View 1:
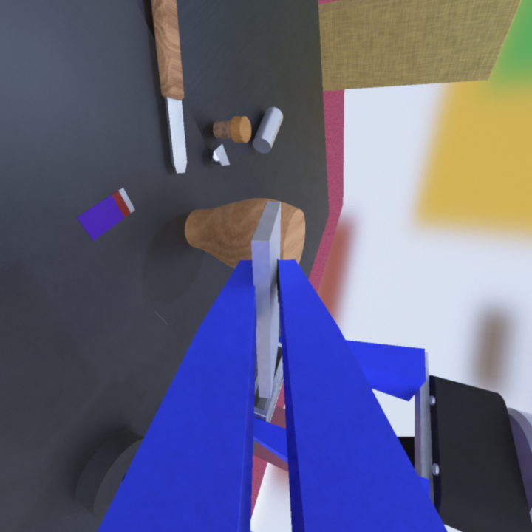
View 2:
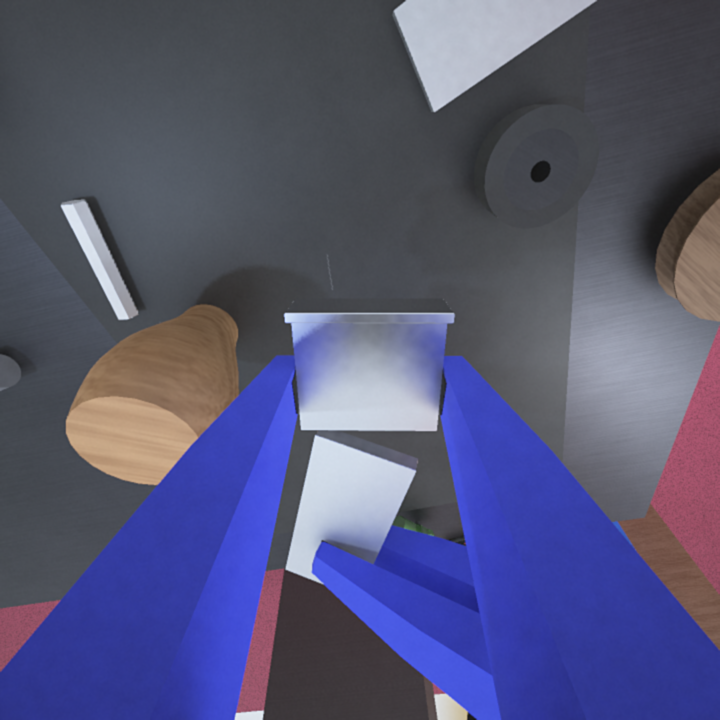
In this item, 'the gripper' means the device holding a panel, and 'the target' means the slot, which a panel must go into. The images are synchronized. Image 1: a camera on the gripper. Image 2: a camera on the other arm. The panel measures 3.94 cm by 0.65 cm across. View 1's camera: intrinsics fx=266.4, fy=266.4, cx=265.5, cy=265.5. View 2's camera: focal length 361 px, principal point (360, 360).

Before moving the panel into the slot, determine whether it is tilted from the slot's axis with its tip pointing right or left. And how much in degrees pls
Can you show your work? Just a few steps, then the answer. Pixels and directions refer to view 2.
Tip at (367, 446)
50 mm back along its center line: (341, 524)
If it were straight, that would be at (366, 539)
The difference has a component of 26.3 px left
At about 2.26 px/mm, that's 26.3 / 2.26 = 11.6 mm
Its tail end leans asin(11.6 / 50) = 13° that way, so its tip points right
Final answer: 13° right

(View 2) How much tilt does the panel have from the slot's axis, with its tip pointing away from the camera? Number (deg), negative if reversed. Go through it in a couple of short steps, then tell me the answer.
Tip at (367, 446)
50 mm back along its center line: (341, 524)
If it were straight, that would be at (366, 539)
The difference has a component of 12.1 px away from the camera
At about 1.93 px/mm, that's 12.1 / 1.93 = 6.3 mm
Its tail end leans asin(6.3 / 50) = 7° that way, so its tip points towards the camera
Final answer: -7

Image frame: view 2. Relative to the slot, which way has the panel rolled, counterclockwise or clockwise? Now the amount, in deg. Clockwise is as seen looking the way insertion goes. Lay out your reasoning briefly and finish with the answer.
Across its tip, its midline runs from (318, 429) to (417, 464)
Matched to the slot, that would run from (315, 436) to (417, 456)
So it's rolled about 12° counterclockwise
Final answer: 12° counterclockwise

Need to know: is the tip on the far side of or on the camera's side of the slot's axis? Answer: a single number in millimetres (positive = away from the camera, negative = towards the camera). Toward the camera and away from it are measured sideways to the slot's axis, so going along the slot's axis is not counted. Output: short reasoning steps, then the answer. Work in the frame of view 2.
View 2: tip at (367, 446), slot at (368, 419)
View 1: tip at (269, 366), slot at (268, 374)
Let g be the gap along the axis, d the offset away from view 2's camera, and s the offset to the right in view 2
s ≈ -0.5 mm
In view 2 it looks 10.0 mm out along the axis: 0.83 g - 0.56 d = 10.0
In view 1 it looks 0.2 mm across the axis (right is positive): -0.97 d - 0.25 s = 0.2
Solving: g = 12.0 mm, d = -0.1 mm
Final answer: -0.1

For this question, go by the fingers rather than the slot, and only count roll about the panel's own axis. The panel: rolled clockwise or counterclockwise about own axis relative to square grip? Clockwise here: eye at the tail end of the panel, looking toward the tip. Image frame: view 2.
Clockwise
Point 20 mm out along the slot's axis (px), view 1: (269, 362)
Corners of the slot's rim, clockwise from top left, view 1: (273, 344), (284, 348), (263, 410), (250, 405)
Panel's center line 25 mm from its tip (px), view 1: (269, 338)
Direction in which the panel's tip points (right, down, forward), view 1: [0.01, 0.83, 0.55]
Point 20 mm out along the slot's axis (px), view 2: (368, 463)
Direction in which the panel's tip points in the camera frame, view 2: [0.22, -0.82, -0.52]
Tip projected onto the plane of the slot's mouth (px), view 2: (367, 419)
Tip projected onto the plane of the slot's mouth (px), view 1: (269, 373)
